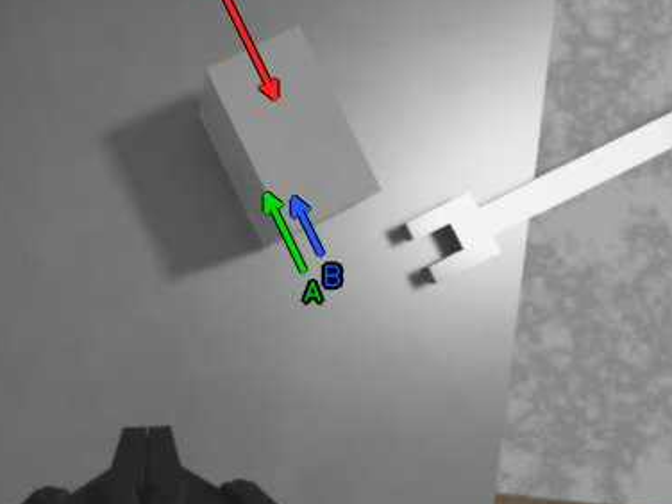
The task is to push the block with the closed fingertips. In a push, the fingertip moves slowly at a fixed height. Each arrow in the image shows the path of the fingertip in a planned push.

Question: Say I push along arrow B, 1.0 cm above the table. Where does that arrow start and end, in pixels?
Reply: From (320, 253) to (294, 199)

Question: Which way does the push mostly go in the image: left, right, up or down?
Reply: up

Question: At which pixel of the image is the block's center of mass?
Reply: (280, 148)

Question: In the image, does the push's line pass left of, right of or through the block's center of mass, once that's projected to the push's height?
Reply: Through it

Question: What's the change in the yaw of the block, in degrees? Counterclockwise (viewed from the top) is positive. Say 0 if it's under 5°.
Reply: 0
